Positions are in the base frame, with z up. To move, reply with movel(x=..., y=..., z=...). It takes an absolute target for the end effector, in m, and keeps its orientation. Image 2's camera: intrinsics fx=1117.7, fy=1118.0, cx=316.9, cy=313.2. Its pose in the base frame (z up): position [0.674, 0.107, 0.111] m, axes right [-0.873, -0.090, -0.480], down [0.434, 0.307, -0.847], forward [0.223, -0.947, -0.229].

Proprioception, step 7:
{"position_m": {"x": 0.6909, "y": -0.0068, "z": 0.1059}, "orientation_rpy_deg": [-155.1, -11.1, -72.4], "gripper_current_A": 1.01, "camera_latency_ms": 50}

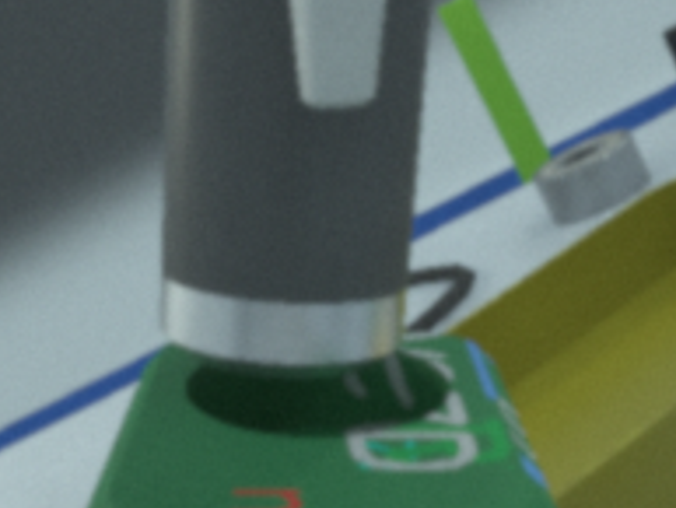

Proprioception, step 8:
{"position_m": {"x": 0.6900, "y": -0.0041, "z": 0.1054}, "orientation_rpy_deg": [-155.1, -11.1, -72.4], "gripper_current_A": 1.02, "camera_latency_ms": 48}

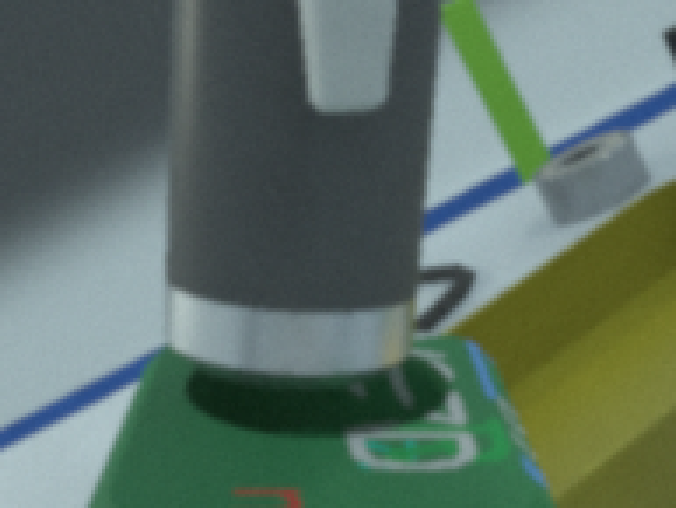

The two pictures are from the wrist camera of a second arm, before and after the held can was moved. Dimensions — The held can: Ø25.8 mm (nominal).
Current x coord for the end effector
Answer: 0.6900 m
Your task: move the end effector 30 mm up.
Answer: movel(x=0.6900, y=-0.0041, z=0.1354)
